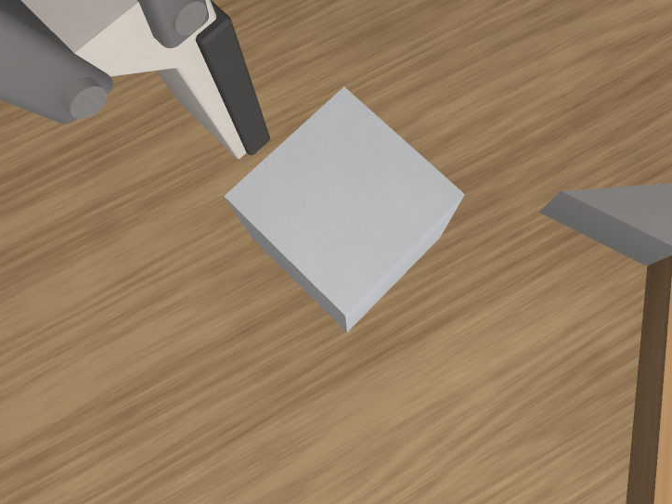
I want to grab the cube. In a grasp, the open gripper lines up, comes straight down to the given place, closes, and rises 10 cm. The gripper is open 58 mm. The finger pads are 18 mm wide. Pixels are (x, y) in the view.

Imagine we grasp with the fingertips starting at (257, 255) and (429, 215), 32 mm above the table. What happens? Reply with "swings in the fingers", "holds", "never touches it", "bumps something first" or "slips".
bumps something first
